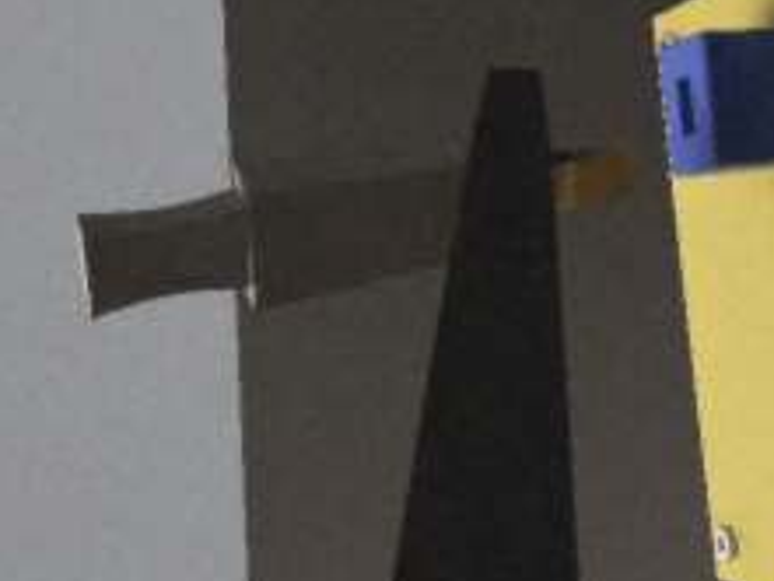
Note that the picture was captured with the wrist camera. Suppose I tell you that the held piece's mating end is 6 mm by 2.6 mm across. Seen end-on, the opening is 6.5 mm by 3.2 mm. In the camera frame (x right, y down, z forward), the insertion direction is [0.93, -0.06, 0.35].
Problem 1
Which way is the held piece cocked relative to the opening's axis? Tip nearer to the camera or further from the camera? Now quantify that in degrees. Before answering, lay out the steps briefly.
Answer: If it were straight, the held piece would be seen about 66° from end-on
It's seen about 66° from end-on
Its rear end leans 66 - 66 = 0°
=> 0 degrees
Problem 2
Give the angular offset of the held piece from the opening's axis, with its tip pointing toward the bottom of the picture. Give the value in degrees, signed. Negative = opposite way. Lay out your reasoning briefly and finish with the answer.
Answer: Tip at (627, 169)
50 mm back along its center line: (172, 250)
If it were straight, that would be at (166, 205)
The difference has a component of 45.7 px toward the bottom of the picture
At about 10.1 px/mm, that's 45.7 / 10.1 = 4.5 mm
Its rear end leans asin(4.5 / 50) = 5° that way, so its tip points toward the top of the picture
=> -5
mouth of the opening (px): (685, 106)
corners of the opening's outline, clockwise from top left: (675, 80), (688, 75), (694, 132), (682, 136)
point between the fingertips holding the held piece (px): (508, 182)
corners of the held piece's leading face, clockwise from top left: (624, 140), (634, 151), (630, 198), (620, 187)
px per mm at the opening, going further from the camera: 3.9
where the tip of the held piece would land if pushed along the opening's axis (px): (689, 164)
